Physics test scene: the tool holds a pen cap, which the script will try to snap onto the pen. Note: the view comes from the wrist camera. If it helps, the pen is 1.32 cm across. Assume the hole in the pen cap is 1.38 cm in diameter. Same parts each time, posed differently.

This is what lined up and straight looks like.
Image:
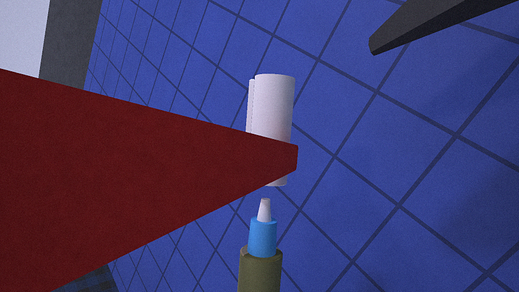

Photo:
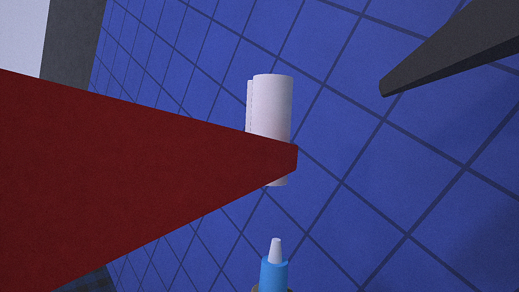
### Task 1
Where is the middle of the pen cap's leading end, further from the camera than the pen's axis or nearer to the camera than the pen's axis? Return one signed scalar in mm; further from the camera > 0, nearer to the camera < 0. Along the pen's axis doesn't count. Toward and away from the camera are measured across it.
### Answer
1.2
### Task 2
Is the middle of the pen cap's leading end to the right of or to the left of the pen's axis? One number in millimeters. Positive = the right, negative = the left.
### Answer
-5.6
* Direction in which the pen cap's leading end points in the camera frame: [-0.05, 1.00, 0.06]

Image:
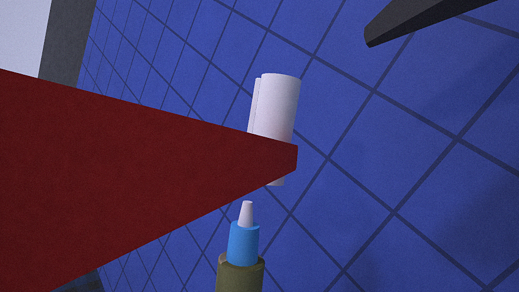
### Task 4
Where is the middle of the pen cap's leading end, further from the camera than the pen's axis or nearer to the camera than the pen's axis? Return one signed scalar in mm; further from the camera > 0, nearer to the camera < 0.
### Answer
10.8
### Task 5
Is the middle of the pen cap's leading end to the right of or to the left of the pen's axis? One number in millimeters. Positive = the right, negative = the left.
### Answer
6.1
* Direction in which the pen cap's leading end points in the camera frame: [-0.16, 0.99, 0.05]

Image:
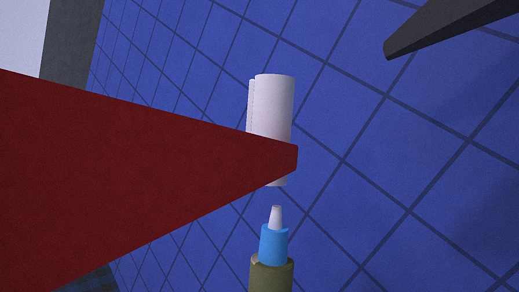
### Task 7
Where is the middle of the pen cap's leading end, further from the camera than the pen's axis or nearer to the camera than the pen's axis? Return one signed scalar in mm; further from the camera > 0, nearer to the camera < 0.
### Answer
2.2
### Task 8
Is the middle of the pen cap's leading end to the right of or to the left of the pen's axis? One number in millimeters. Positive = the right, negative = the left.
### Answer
-5.2
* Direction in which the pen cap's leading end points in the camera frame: [-0.08, 0.99, 0.07]
